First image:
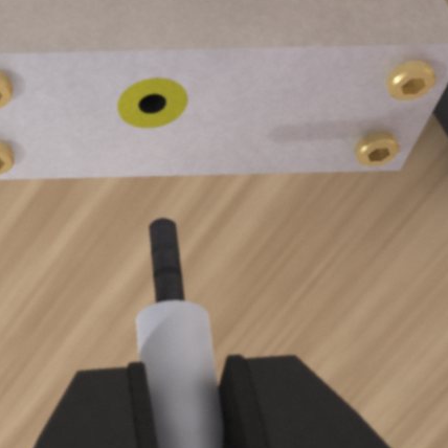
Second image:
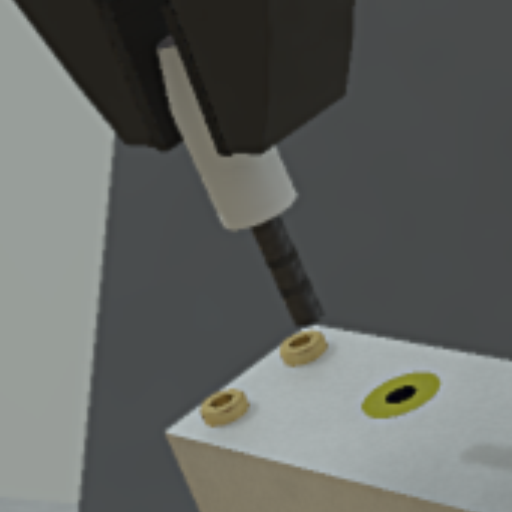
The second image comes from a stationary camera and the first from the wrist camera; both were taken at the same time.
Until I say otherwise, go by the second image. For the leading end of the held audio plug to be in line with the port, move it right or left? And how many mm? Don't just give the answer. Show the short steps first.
Leading end at (311, 322), port at (401, 395)
Gap along the axis ≈ 14.2 mm
Pushed straight in, it lands at (356, 432)
Its miss has a component of 55.4 px left
Scale that way ≈ 9.09 px/mm
Offset = 55.4 / 9.09 = 6.1 mm
So: Right, 6.1 mm

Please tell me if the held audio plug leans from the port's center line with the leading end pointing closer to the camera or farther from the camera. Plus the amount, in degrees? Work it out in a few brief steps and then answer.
If it were straight, the held audio plug would be seen about 66° from end-on
It's seen about 69° from end-on
Its back end leans 69 - 66 = 3° farther from the camera, so its leading end points closer to the camera
So: Closer, 3 degrees

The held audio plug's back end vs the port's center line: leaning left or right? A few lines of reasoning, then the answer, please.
Leading end at (311, 322)
20 mm back along its center line: (237, 160)
If it were straight, that would be at (244, 159)
The difference has a component of 6.5 px left
At about 9.55 px/mm, that's 6.5 / 9.55 = 0.7 mm
Its back end leans asin(0.7 / 20) = 2° that way, so its leading end points right
So: Left

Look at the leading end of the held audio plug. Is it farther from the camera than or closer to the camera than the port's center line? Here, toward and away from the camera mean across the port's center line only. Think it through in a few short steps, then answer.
The second image: leading end at (311, 322), port at (401, 395)
The first image: leading end at (162, 223), port at (152, 103)
Let g be the gap along the axis, d the offset away from the second image's camera, and s the offset to the right in the second image
s ≈ -6.1 mm
In the second image it looks 10.8 mm out along the axis: 0.9 g + 0.44 d + 0.01 s = 10.8
In the first image it looks 15.3 mm out along the axis: 0.71 g - 0.51 d - 0.48 s = 15.3
Solving: g = 14.2 mm, d = -4.4 mm
So: Closer

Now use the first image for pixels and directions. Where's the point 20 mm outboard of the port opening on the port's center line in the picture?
(174, 224)

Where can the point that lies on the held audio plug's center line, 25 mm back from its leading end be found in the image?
(181, 407)

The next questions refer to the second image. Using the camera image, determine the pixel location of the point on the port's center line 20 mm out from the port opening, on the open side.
(338, 240)

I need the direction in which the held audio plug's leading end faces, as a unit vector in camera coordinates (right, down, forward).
[0.39, 0.87, 0.29]

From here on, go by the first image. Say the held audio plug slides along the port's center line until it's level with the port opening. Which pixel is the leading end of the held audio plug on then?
(148, 142)
